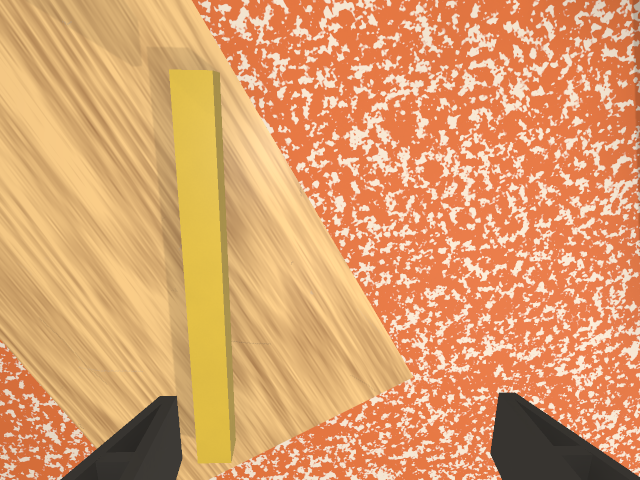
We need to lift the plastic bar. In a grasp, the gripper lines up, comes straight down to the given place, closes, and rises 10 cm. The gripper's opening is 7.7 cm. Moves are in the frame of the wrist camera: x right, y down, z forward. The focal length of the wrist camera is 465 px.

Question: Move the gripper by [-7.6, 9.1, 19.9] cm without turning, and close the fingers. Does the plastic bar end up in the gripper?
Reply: Yes.

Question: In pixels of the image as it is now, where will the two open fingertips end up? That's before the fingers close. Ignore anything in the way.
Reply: [156, 443] and [271, 442]
